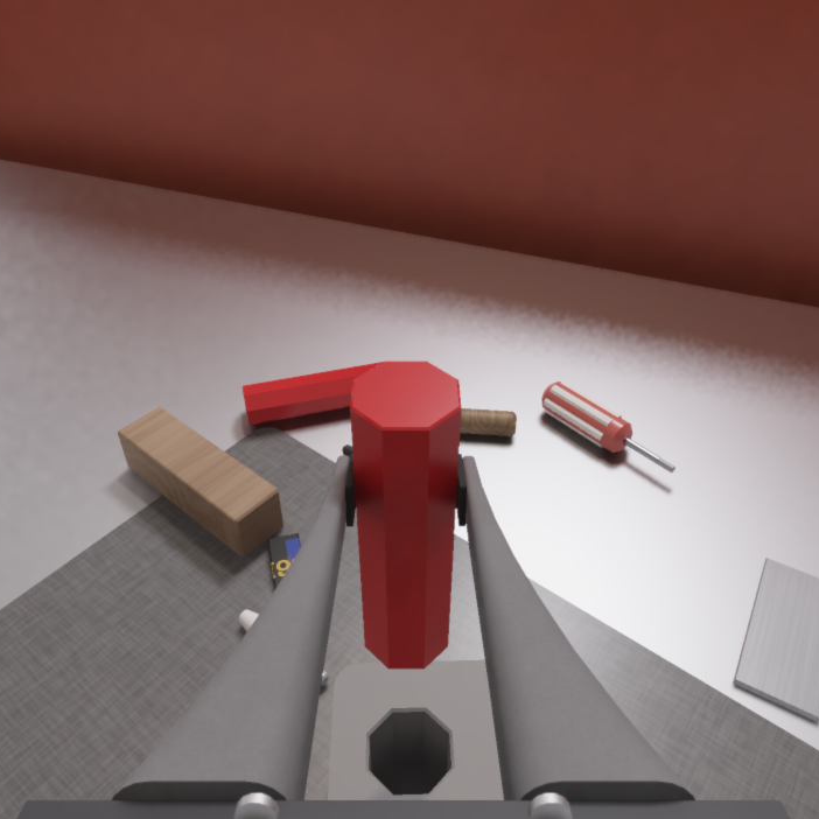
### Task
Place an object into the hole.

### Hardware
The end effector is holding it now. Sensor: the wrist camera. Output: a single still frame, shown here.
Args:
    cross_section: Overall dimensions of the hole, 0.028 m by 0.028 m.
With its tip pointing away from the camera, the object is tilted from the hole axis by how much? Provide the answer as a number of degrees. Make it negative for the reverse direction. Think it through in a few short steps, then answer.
If it were straight, the object would be seen about 33° from end-on
It's seen about 33° from end-on
Its upper end leans 33 - 33 = 0°
Final answer: 0

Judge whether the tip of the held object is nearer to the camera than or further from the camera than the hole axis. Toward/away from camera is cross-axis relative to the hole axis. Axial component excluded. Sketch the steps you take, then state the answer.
Tip at (406, 632), hole at (409, 750)
Gap along the axis ≈ 62.1 mm
Pushed straight in, it lands at (406, 736)
Its miss has a component of 13.9 px further from the camera
Scale that way ≈ 2.9 px/mm
Offset = 13.9 / 2.9 = 4.8 mm
Final answer: further
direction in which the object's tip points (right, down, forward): [0.00, 0.79, 0.61]
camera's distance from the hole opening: 28.9 cm
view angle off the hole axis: 26°
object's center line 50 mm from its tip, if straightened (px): (406, 519)
